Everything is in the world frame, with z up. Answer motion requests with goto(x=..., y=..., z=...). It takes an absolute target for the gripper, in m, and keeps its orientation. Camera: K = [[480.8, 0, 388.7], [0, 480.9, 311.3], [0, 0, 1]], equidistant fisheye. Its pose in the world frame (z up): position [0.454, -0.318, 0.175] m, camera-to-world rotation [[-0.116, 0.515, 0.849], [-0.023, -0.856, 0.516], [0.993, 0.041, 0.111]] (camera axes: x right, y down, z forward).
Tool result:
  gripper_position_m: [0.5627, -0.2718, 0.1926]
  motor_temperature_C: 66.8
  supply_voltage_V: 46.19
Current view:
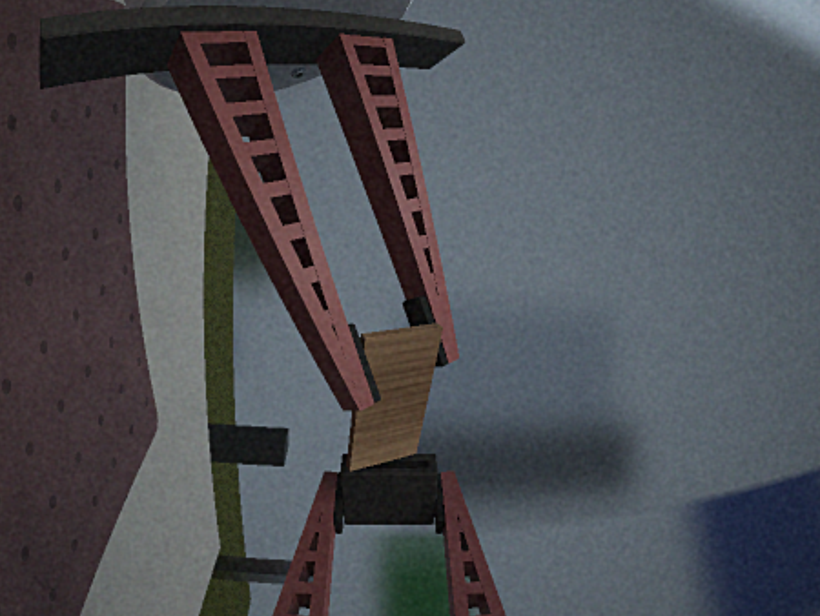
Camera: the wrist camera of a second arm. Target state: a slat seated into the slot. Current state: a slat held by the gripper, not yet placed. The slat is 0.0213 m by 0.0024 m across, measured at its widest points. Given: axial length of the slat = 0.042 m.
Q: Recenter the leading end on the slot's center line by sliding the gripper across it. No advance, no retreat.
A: goto(x=0.5625, y=-0.2718, z=0.1946)
